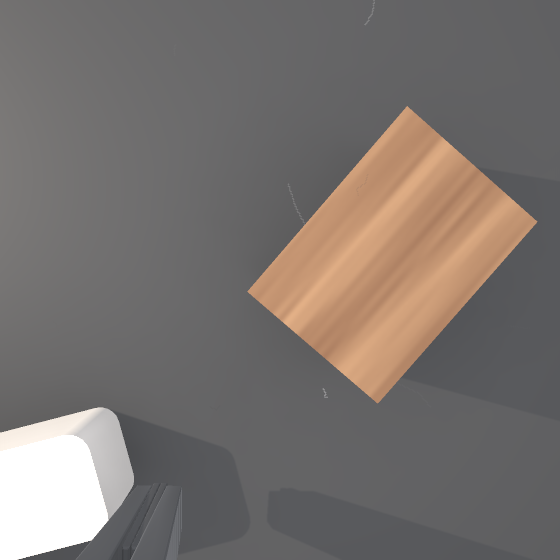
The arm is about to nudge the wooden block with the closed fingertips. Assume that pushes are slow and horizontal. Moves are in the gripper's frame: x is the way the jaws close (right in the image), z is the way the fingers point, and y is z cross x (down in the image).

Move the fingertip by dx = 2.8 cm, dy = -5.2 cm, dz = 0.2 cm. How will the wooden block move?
It slides, and turns clockwise by about 15° (seen from above).
